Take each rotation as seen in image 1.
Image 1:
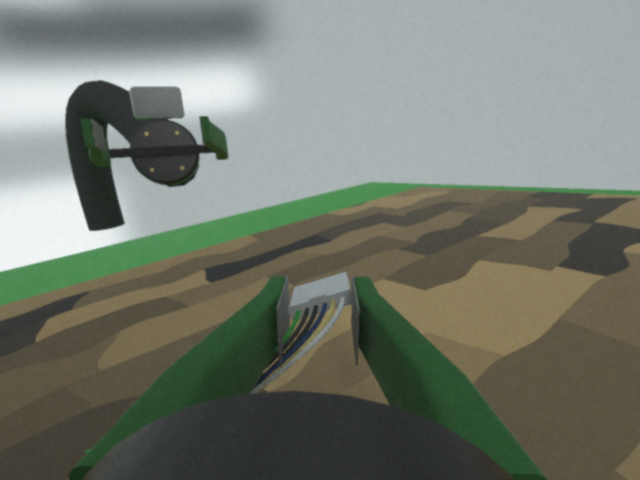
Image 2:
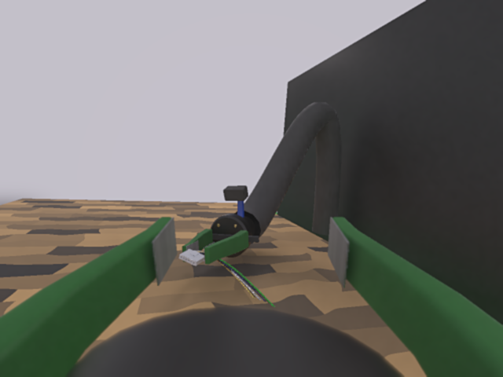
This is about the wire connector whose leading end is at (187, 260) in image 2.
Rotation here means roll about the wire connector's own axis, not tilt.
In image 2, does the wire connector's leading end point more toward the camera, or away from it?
Toward
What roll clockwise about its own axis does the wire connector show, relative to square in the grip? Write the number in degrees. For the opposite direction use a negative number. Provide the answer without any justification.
-18
